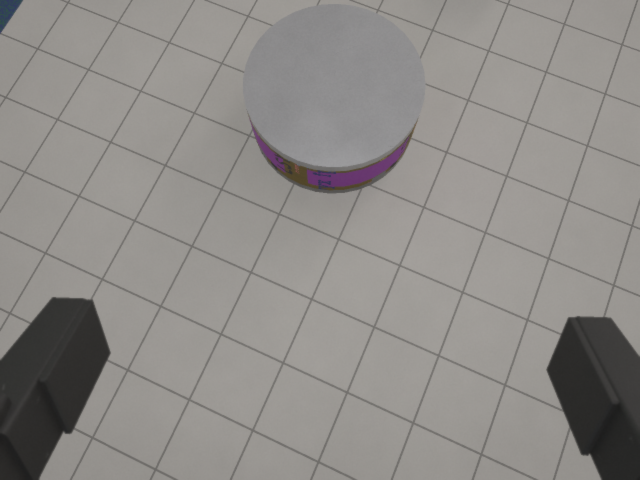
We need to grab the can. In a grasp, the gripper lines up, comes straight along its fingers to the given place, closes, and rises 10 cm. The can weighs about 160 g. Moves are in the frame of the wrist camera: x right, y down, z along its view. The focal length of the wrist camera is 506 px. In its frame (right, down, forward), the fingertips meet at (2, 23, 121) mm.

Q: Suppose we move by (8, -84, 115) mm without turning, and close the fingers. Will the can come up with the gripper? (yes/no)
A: yes

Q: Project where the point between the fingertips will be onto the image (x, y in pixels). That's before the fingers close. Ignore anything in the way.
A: (341, 108)

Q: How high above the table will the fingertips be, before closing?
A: 32 mm

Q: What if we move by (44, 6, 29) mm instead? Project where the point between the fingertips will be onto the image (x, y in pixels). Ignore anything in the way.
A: (473, 337)

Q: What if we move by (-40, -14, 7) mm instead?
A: (167, 274)
